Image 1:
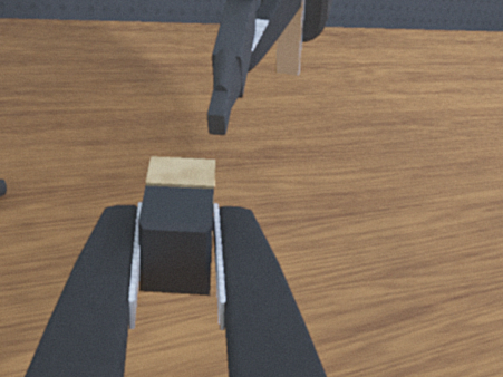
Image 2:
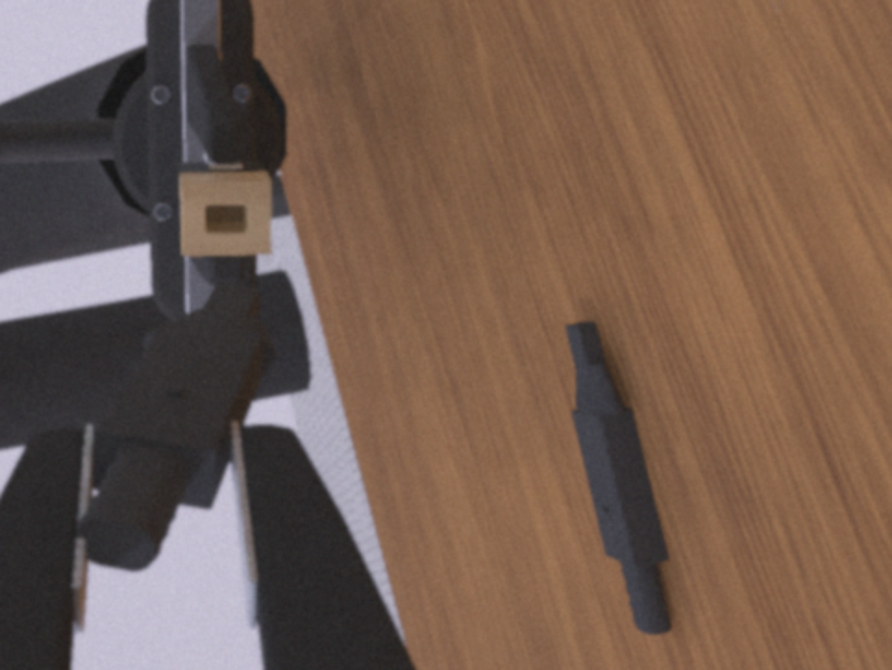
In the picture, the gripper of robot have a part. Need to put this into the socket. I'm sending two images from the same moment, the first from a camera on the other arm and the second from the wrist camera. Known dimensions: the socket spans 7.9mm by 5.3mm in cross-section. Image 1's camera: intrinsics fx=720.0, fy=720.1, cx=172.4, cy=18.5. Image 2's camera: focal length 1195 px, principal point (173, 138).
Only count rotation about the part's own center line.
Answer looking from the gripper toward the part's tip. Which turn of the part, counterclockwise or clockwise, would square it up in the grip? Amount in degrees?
3 deg counterclockwise

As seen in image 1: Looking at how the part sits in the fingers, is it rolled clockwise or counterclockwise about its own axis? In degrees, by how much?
3 deg counterclockwise

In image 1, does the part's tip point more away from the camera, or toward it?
Toward
